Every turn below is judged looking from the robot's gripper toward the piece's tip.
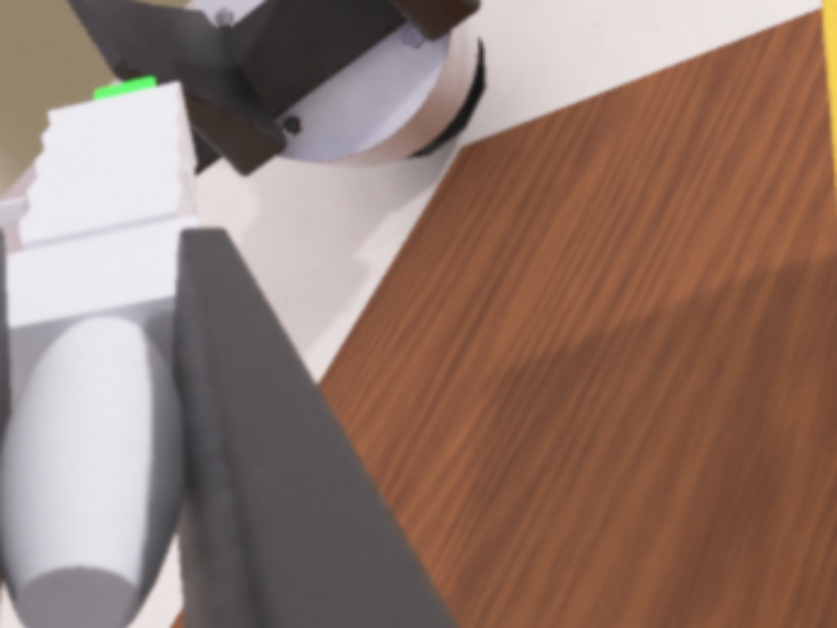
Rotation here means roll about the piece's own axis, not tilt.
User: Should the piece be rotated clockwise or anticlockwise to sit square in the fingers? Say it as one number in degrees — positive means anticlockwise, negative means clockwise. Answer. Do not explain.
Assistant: -14
